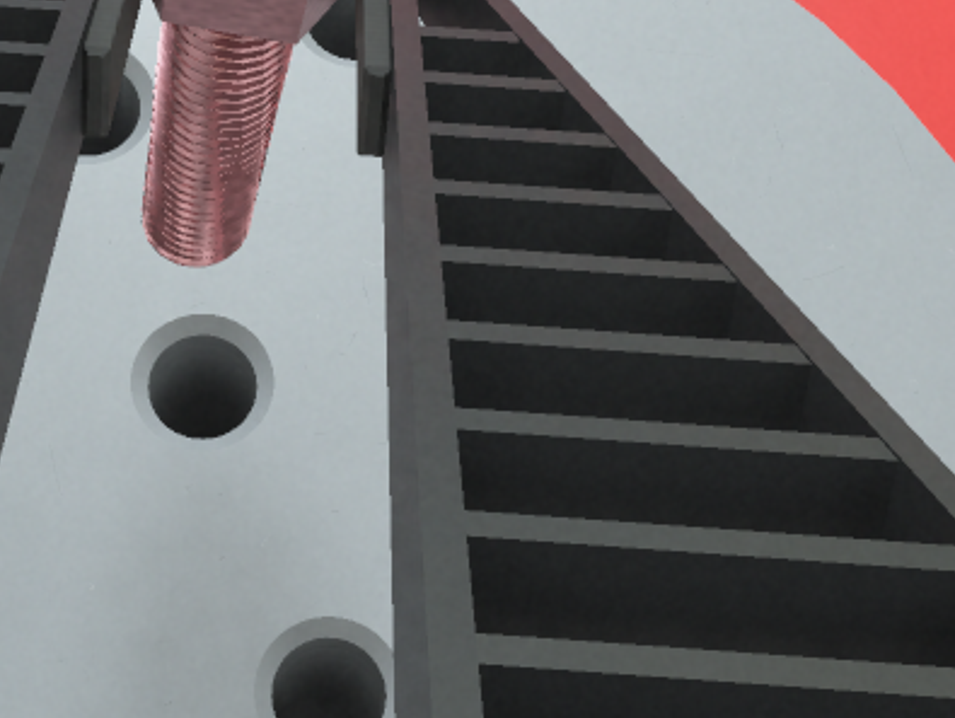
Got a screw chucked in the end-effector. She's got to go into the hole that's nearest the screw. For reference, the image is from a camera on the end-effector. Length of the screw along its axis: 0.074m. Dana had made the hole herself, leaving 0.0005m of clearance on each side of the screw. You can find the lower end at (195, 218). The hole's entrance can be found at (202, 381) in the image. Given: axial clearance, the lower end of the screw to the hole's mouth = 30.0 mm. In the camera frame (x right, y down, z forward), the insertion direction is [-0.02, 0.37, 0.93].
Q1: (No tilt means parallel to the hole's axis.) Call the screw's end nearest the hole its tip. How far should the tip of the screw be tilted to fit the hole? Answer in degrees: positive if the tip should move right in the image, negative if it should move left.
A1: +4°

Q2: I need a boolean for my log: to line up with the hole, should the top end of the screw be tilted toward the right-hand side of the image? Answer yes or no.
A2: no

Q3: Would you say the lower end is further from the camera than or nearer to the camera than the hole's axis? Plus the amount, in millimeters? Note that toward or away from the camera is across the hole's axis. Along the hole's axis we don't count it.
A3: further, 8.8 mm

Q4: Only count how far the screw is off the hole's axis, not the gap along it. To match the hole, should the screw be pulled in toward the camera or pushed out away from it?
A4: Pulled in
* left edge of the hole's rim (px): (147, 382)
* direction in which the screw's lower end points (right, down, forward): [-0.09, 0.37, 0.93]
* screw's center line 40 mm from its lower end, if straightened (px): (191, 51)
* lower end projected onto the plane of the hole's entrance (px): (197, 311)
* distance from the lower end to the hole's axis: 8.8 mm
